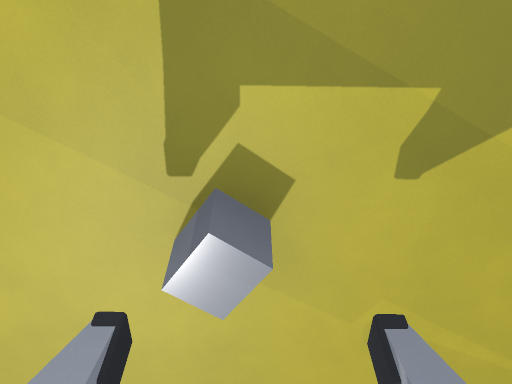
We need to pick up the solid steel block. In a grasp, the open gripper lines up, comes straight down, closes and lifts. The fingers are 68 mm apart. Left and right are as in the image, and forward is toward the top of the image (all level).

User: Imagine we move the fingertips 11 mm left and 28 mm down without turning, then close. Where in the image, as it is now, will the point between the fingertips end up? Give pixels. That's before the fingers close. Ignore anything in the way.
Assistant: [217, 263]

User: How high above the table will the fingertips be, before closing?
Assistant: 18 mm

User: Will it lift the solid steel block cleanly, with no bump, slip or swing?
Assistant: Yes
